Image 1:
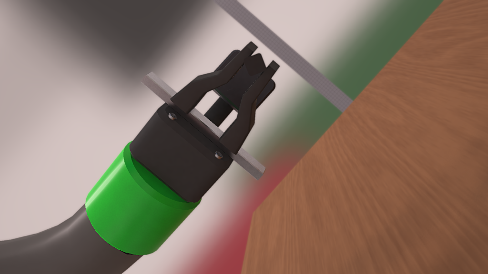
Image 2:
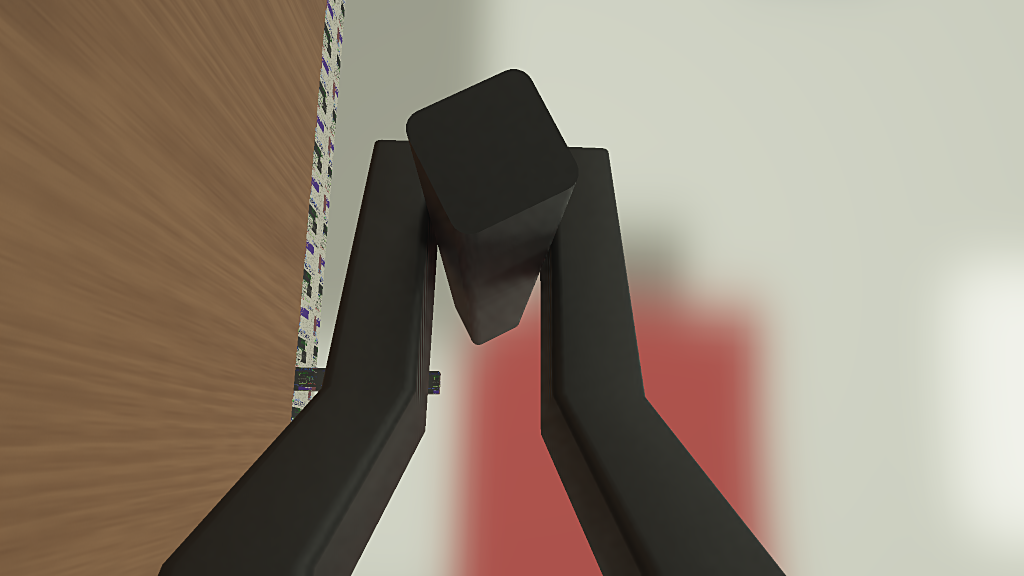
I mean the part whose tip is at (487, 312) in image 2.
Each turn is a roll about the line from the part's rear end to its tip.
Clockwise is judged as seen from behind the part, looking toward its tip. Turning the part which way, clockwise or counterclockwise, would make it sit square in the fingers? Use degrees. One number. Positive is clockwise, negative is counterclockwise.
28
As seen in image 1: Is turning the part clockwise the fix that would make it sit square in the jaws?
no
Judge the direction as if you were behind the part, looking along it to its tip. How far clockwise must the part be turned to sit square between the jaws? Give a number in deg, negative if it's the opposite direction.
28
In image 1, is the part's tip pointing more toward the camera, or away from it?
toward
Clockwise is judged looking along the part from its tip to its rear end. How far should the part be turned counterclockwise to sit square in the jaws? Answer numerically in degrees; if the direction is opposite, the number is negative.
28
